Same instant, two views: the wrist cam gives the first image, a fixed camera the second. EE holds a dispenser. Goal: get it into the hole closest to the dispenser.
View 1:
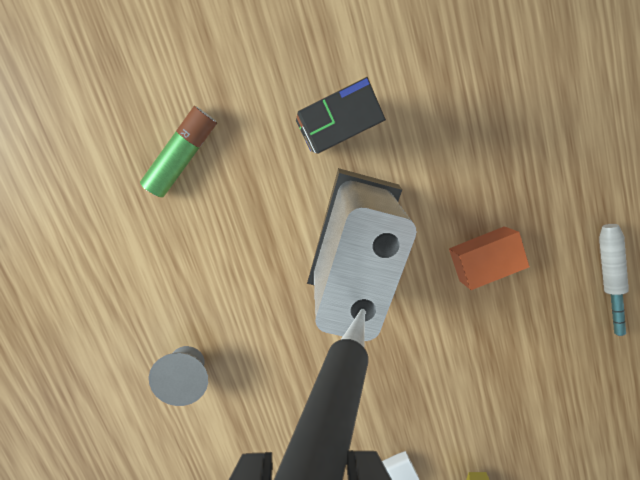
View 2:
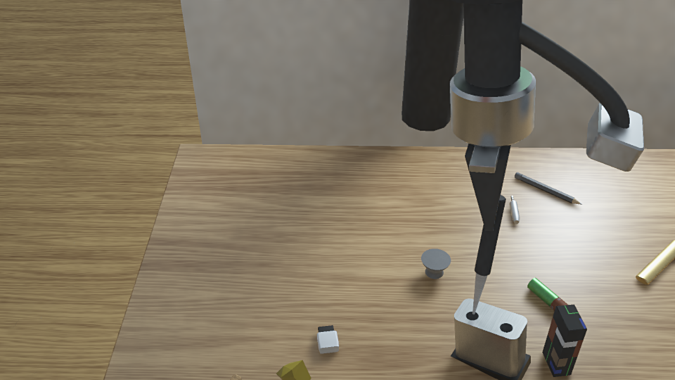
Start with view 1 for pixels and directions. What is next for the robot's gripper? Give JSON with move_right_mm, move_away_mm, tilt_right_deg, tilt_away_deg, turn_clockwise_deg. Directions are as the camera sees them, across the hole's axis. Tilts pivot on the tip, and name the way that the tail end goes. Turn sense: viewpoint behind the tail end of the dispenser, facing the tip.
{"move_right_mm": 0.3, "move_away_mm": 1.3, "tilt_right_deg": 11, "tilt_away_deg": 12, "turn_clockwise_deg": 0}
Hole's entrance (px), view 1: (363, 310)
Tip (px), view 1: (362, 311)
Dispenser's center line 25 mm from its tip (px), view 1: (355, 333)
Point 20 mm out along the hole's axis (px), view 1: (369, 334)
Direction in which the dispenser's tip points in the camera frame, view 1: [0.21, -0.20, 0.96]
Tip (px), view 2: (473, 313)
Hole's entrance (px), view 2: (472, 315)
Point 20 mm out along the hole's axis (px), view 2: (472, 300)
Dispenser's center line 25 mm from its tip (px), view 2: (478, 291)
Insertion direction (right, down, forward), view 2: [0.12, 0.81, 0.57]
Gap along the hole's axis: 3 mm
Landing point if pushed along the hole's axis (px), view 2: (473, 315)
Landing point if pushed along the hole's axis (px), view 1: (362, 308)
